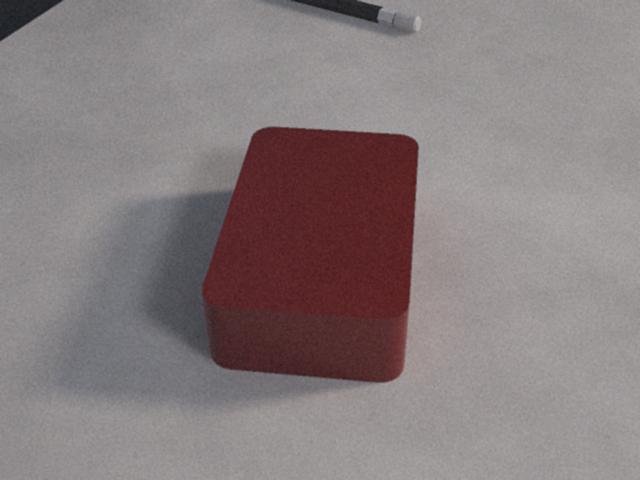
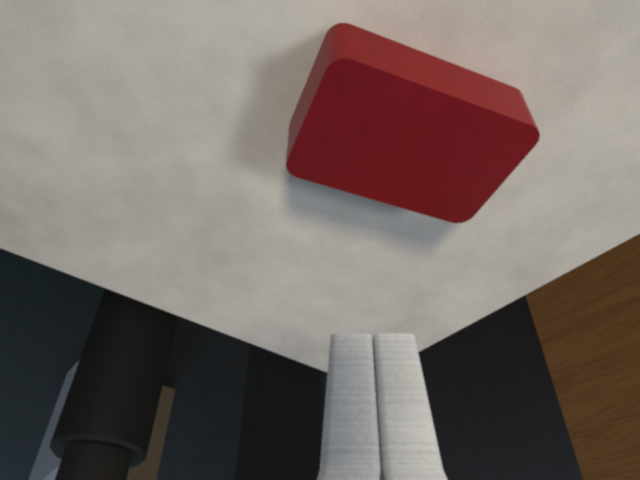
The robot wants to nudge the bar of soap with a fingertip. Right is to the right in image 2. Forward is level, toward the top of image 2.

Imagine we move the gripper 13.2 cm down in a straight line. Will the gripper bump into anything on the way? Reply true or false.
true
